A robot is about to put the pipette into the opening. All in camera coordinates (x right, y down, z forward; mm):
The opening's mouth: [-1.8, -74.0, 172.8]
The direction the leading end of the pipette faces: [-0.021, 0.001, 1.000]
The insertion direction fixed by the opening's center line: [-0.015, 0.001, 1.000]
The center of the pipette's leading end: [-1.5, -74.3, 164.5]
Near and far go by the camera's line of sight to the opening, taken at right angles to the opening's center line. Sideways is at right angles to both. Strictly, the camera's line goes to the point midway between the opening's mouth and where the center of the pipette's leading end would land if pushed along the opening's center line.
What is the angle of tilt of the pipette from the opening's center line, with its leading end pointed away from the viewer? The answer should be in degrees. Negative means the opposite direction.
0

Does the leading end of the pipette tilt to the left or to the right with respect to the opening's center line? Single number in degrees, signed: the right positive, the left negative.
0

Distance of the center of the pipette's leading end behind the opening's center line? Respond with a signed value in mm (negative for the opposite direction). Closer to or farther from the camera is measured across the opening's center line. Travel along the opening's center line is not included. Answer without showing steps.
0.3
